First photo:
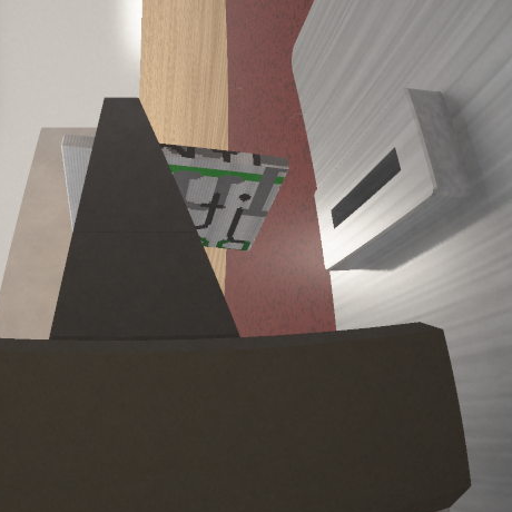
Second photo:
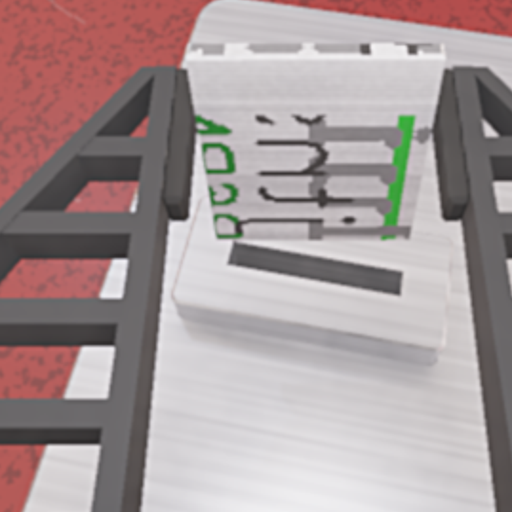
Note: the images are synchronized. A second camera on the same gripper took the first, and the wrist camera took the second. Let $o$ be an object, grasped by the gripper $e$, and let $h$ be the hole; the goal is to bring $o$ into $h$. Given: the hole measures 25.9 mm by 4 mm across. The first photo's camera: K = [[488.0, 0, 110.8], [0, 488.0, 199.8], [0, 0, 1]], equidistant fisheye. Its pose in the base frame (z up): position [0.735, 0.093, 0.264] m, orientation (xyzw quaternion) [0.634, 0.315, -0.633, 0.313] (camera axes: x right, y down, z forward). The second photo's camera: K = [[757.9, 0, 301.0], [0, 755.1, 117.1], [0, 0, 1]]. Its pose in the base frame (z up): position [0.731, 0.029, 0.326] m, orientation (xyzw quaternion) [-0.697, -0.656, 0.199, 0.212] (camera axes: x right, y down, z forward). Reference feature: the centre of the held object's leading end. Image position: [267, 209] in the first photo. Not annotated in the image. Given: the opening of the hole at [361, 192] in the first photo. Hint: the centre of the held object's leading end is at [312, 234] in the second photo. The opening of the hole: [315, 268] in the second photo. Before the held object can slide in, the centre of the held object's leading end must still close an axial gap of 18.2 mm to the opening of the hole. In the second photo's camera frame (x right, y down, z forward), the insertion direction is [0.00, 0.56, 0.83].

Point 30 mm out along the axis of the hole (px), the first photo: [194, 192]
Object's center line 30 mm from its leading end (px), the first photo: [80, 190]
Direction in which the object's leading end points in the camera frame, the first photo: [0.99, 0.10, -0.07]
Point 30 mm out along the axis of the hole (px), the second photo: [318, 166]
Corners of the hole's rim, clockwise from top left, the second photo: [232, 240], [404, 271], [400, 296], [226, 265]
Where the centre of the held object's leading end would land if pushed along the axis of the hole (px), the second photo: [311, 287]
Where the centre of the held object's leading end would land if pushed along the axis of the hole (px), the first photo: [365, 209]
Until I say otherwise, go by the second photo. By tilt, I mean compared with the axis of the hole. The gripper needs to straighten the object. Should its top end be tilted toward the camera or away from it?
toward
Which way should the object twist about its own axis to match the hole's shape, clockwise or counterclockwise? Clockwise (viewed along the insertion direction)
Clockwise
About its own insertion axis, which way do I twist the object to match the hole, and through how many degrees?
Clockwise, through 11 degrees.
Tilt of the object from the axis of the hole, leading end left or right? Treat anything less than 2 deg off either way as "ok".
ok
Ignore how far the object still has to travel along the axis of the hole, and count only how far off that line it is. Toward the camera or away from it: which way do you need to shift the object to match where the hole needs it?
Away
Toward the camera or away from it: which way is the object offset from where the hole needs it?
Toward
